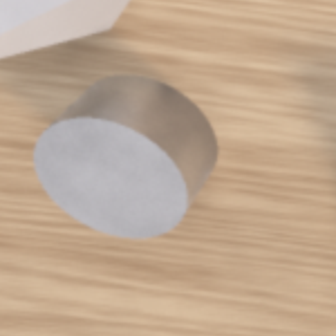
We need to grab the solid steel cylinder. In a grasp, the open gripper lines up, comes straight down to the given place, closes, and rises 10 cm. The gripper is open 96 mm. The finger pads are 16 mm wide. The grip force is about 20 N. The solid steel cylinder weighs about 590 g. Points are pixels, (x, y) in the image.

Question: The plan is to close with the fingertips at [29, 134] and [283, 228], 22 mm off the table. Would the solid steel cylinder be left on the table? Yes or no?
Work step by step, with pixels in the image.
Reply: Way in: clear.
The fingers overlap it by 11 mm from their tips.
Width at the pads: 53 mm
Once gripped, the pads press on it head-on.
Weight: about 590 g
Center of mass: [131, 157], 2 mm horizontally from the middle of where it's gripped
The pads can hold that.
Answer: No
